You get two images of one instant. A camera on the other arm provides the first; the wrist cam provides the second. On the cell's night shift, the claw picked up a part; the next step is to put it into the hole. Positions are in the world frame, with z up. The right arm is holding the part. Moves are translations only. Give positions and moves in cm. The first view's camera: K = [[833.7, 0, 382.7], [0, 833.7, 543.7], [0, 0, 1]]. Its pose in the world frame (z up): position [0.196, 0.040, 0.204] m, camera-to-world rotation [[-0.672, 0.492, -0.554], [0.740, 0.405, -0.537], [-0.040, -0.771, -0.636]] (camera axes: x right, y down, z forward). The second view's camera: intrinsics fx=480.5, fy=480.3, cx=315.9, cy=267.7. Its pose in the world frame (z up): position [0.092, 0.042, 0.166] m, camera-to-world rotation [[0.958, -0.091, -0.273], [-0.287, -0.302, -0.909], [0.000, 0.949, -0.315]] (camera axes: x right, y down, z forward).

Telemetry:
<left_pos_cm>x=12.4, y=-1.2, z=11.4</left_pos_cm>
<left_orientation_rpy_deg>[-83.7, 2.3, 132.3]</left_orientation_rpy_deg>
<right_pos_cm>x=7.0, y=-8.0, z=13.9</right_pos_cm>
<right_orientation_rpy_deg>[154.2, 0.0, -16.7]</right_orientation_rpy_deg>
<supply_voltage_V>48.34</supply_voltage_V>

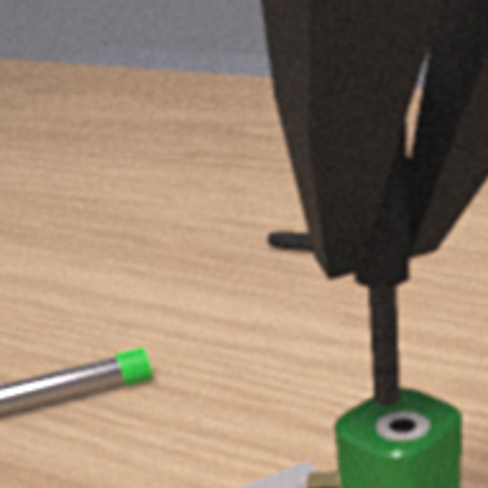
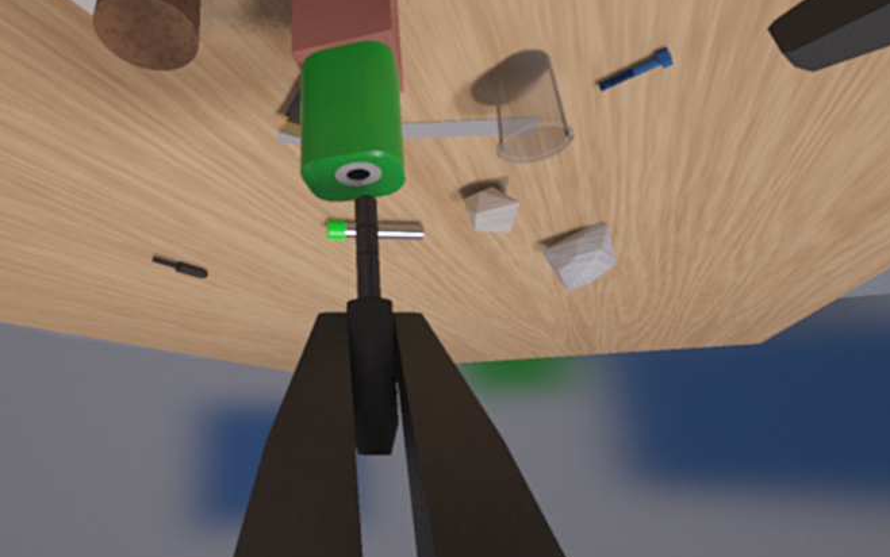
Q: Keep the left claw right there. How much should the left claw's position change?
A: x=0.0, y=0.0, z=0.0
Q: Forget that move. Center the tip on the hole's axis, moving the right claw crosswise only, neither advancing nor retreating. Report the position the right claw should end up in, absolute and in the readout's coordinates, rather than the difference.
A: x=6.9, y=-7.6, z=13.9
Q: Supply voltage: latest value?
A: 48.34 V
